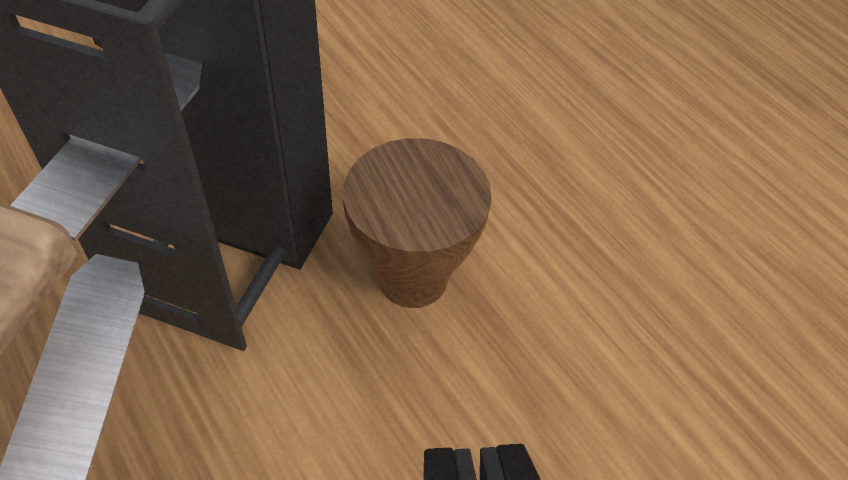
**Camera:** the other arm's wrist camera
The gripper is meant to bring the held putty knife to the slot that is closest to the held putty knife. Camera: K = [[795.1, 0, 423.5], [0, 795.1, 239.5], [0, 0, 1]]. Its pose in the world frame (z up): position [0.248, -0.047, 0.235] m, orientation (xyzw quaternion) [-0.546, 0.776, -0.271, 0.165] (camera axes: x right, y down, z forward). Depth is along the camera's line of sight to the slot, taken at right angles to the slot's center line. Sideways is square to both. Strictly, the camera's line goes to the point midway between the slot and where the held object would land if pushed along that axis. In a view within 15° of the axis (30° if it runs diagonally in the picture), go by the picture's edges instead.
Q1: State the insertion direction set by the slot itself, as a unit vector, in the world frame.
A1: [0.76, -0.65, 0.00]
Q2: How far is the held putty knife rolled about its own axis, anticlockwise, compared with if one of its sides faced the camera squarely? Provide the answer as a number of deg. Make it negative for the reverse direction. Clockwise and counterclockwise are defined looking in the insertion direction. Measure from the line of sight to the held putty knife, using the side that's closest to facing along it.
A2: 11
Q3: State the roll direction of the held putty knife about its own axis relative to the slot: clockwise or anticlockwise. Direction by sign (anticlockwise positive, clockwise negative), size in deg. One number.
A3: -15
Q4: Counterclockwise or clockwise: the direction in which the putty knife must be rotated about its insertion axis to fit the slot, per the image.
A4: counterclockwise
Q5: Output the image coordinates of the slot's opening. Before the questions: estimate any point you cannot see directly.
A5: x=139, y=238
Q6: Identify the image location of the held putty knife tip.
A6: x=117, y=258
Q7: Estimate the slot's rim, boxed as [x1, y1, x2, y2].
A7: [101, 221, 177, 256]
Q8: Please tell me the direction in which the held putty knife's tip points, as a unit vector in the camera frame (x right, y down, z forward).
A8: [0.10, -0.86, 0.50]
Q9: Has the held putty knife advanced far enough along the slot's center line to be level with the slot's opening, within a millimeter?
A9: No
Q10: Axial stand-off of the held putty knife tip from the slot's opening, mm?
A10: 10 mm
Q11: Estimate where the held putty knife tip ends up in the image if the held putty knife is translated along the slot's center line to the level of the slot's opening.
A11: x=137, y=232
